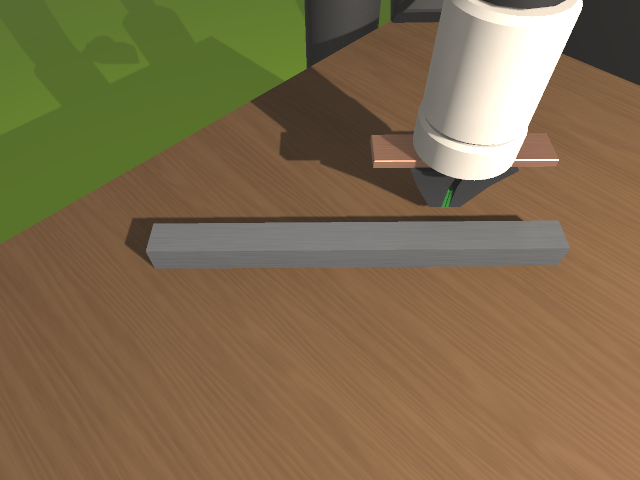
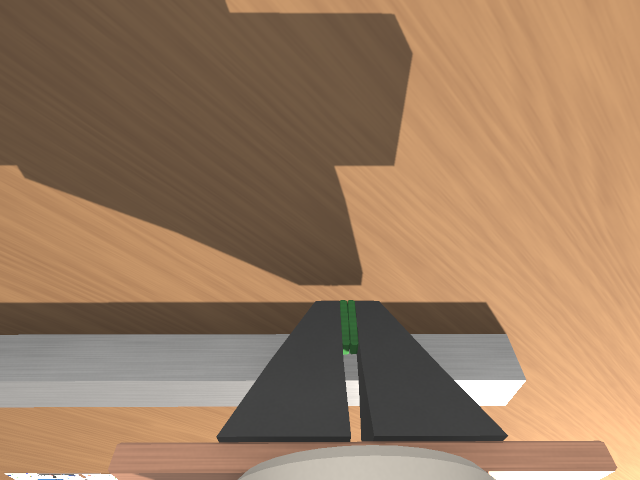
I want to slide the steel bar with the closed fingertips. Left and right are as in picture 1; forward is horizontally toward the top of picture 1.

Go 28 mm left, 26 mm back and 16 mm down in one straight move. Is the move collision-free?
No.
